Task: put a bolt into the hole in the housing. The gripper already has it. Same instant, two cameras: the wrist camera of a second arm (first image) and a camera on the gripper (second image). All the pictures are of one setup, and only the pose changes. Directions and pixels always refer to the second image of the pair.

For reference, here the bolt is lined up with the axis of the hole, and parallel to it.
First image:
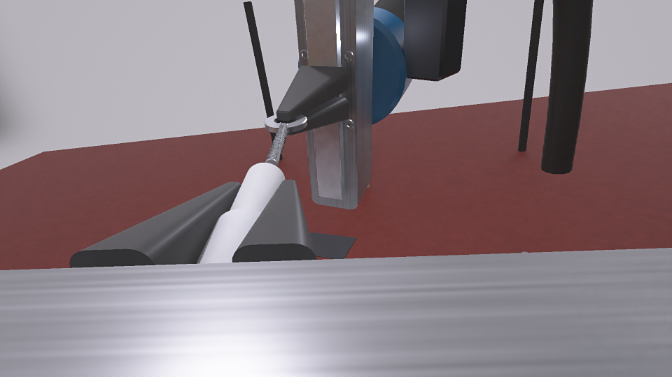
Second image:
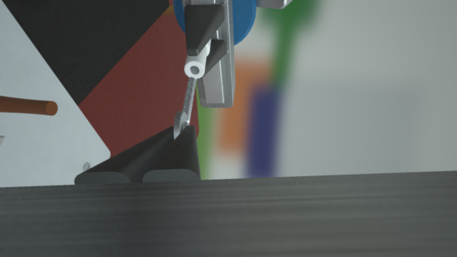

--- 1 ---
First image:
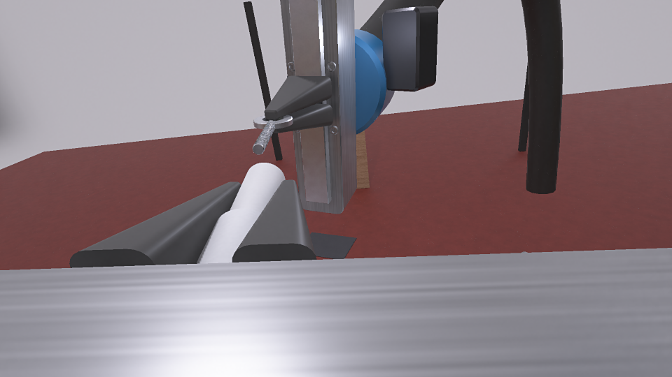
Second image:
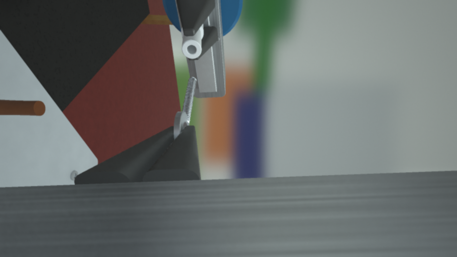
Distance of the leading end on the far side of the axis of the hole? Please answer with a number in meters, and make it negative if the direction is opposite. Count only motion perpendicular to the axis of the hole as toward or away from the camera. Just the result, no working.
0.0062
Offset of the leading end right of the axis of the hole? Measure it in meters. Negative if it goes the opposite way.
0.0011
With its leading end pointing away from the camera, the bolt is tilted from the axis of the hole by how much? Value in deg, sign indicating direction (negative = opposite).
-3
